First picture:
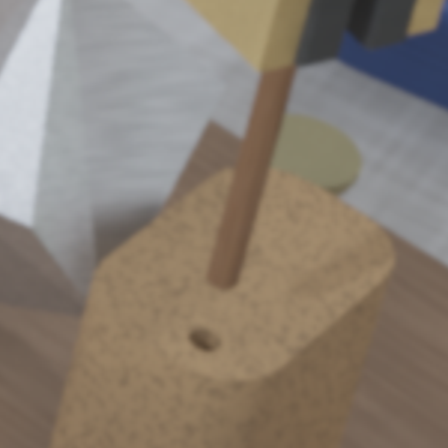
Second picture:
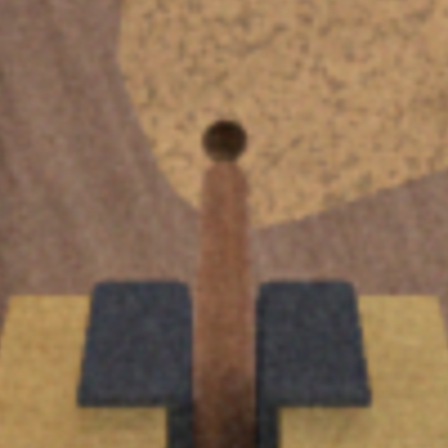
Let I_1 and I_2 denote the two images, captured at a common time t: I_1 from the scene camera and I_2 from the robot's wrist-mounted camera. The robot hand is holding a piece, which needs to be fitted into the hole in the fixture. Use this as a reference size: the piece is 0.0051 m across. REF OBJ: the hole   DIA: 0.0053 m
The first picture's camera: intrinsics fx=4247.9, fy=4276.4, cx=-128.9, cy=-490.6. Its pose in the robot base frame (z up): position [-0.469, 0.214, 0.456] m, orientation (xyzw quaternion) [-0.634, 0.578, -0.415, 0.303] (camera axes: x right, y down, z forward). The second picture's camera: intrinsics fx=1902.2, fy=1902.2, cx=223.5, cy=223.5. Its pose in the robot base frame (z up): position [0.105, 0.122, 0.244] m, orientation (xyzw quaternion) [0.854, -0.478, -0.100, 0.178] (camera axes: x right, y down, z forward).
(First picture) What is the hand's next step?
It's lined up and straight, so slide it straight in.

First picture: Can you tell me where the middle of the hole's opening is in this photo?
[205, 340]

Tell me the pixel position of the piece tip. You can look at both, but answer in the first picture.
[221, 281]

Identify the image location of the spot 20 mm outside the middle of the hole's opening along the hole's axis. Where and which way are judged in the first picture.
[233, 237]

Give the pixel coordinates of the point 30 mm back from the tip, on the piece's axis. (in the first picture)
[264, 124]

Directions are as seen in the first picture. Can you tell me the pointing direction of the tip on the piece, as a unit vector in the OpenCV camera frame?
[-0.17, 0.86, 0.47]

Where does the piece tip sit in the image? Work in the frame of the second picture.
[225, 181]

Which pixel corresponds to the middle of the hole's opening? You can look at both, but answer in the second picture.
[224, 142]

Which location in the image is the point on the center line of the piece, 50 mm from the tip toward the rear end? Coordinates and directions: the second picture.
[224, 414]

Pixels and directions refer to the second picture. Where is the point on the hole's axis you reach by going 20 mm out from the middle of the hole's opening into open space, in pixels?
[225, 213]

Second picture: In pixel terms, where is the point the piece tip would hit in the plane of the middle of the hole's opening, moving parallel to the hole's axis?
[225, 142]

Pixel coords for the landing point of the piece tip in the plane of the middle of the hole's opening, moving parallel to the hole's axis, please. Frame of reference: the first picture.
[205, 340]

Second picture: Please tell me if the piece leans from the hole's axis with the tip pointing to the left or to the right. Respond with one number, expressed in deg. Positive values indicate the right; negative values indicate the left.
+0.1

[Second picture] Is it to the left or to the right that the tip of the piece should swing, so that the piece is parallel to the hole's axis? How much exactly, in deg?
left, 0.1°
